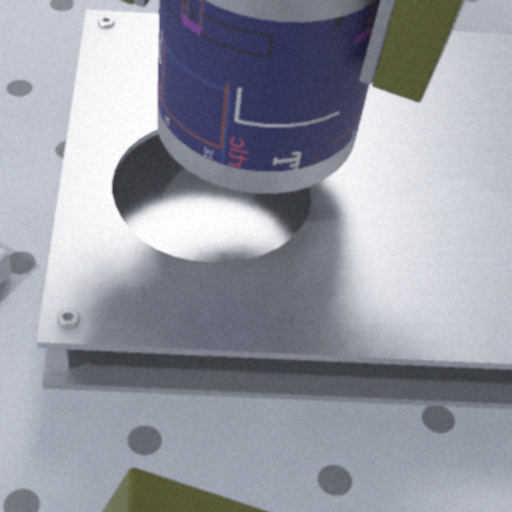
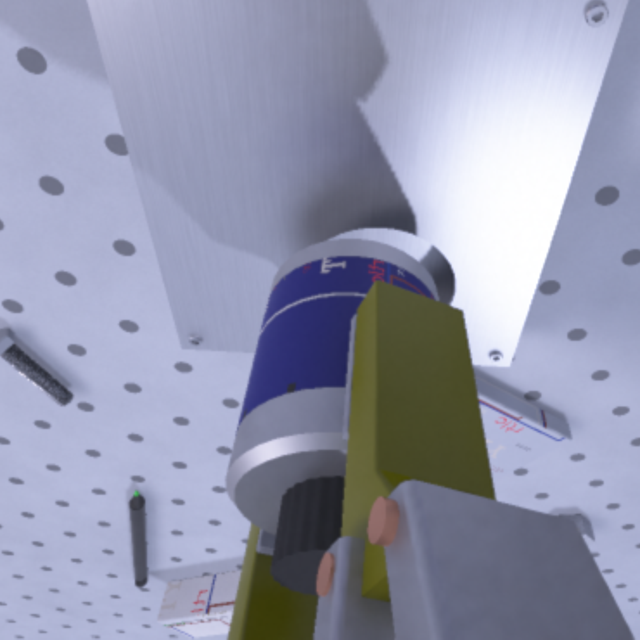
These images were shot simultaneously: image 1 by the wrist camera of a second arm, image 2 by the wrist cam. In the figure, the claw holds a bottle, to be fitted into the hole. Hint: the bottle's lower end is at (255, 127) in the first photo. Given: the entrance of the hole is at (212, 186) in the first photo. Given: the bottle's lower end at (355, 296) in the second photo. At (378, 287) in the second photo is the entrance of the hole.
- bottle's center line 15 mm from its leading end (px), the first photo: (263, 71)
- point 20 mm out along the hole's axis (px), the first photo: (218, 115)
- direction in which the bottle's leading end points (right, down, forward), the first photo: [-0.06, 0.60, 0.80]
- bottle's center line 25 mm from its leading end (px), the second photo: (348, 376)
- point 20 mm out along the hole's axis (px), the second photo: (375, 343)
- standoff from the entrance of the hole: 12 mm
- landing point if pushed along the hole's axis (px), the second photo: (358, 264)
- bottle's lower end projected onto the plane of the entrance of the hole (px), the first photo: (250, 168)
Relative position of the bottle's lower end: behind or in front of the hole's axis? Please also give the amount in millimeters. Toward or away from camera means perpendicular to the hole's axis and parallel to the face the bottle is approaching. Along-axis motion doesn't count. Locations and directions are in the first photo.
7 mm behind
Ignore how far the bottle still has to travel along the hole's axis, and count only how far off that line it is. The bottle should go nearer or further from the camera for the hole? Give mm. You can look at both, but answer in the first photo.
Nearer, 7 mm.
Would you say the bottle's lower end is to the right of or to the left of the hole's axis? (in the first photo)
right
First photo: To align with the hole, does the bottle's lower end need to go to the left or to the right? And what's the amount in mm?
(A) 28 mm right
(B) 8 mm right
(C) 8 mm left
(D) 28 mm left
C
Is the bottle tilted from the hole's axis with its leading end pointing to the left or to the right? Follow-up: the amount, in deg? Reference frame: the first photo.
0.3° left
